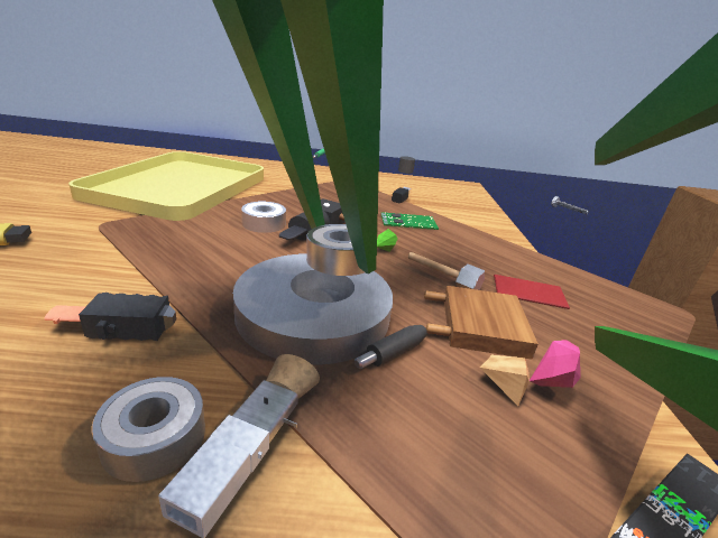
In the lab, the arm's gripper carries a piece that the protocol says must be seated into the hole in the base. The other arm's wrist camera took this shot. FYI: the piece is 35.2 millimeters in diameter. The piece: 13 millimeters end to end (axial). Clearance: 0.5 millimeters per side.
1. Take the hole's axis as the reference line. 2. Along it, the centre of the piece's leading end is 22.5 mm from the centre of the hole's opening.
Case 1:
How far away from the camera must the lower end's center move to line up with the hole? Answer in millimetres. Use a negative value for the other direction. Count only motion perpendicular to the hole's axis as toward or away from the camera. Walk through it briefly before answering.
Lower end at (340, 260), hole at (322, 285)
Gap along the axis ≈ 22.5 mm
Pushed straight in, it lands at (337, 297)
Its miss has a component of 10.8 px nearer to the camera
Scale that way ≈ 0.95 px/mm
Offset = 10.8 / 0.95 = 11.4 mm
Answer: 11.4
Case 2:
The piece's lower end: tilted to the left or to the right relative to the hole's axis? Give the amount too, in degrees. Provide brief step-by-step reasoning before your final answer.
Lower end at (340, 260)
10 mm back along its center line: (341, 242)
If it were straight, that would be at (342, 242)
The difference has a component of 0.7 px to the left
At about 1.99 px/mm, that's 0.7 / 1.99 = 0.4 mm
Its tail end leans asin(0.4 / 10) = 2° that way, so its lower end points to the right
Answer: Right, 2°
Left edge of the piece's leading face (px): (306, 258)
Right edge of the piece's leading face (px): (374, 262)
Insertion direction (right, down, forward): [-0.10, 0.87, 0.47]
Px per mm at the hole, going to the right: 1.8
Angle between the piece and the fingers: 20°
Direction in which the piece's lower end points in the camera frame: [-0.07, 0.90, 0.44]
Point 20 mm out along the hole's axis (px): (325, 253)
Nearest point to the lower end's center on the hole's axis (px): (325, 249)
